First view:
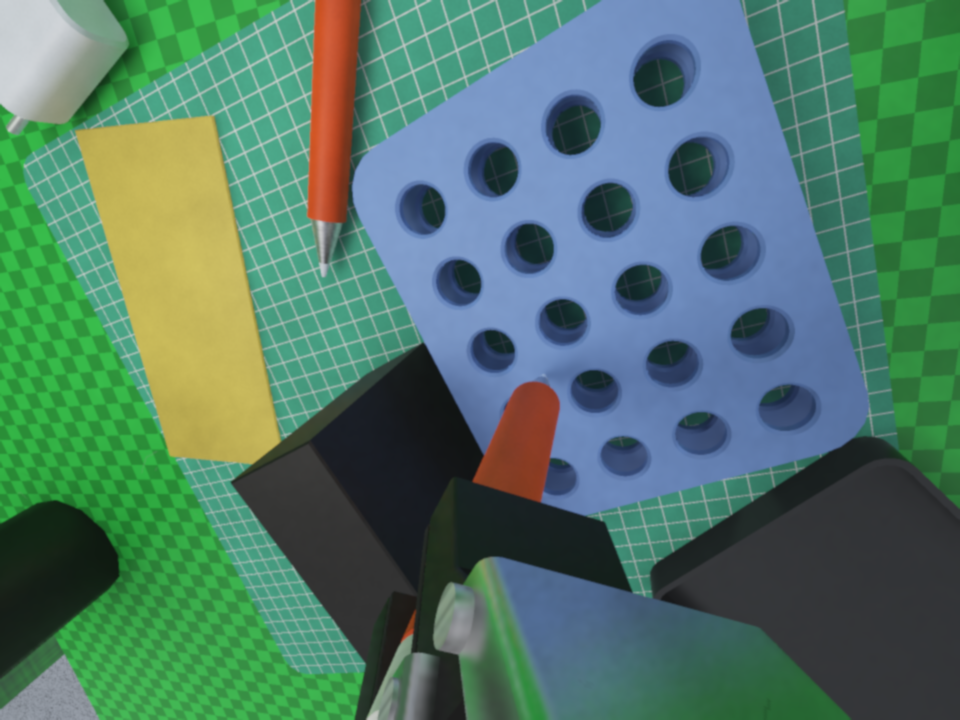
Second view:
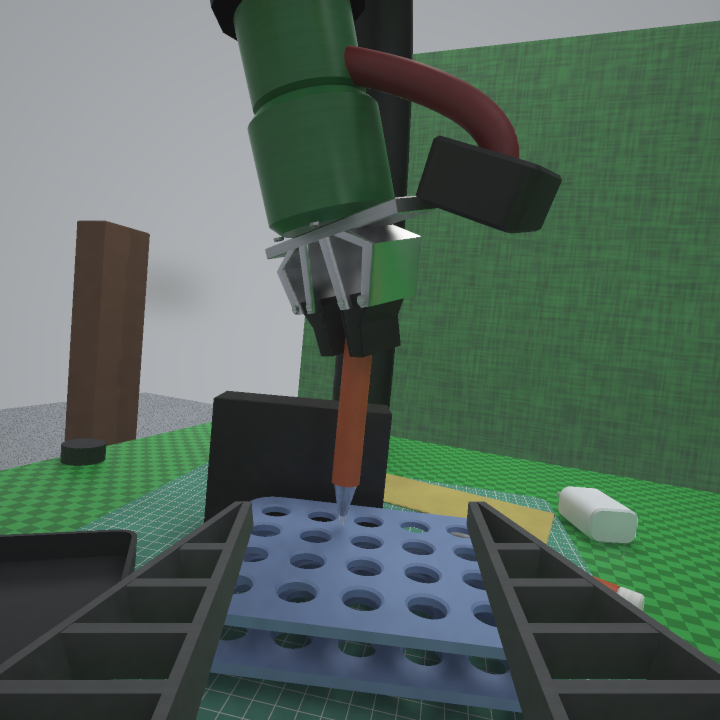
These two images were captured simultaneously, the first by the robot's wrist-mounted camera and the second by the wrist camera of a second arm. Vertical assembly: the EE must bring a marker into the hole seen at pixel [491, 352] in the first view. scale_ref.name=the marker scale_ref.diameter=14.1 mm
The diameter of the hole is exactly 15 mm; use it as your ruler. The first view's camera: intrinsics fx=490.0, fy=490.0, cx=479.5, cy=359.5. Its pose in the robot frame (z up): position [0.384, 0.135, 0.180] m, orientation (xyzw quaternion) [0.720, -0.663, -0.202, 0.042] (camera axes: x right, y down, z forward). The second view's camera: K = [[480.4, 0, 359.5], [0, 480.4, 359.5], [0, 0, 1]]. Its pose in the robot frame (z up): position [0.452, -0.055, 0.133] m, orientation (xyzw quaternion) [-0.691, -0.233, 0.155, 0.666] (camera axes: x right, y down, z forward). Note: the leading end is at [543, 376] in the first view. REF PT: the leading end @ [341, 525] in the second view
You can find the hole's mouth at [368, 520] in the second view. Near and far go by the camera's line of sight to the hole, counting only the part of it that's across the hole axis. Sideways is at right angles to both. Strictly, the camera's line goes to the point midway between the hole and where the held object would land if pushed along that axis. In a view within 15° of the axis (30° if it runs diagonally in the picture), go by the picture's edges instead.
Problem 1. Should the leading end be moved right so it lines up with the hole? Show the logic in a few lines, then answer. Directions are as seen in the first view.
Leading end at [543, 376], hole at [491, 352]
Gap along the axis ≈ 1.0 mm
Pushed straight in, it lands at [544, 375]
Its miss has a component of 56.8 px right
Scale that way ≈ 3.09 px/mm
Offset = 56.8 / 3.09 = 18.4 mm
=> no
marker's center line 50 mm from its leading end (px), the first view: [518, 454]
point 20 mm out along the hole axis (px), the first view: [477, 374]
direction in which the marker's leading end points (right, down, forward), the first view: [0.23, -0.33, 0.91]
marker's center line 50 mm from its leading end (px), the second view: [350, 428]
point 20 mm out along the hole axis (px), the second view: [371, 483]
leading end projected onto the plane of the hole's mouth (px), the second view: [341, 527]
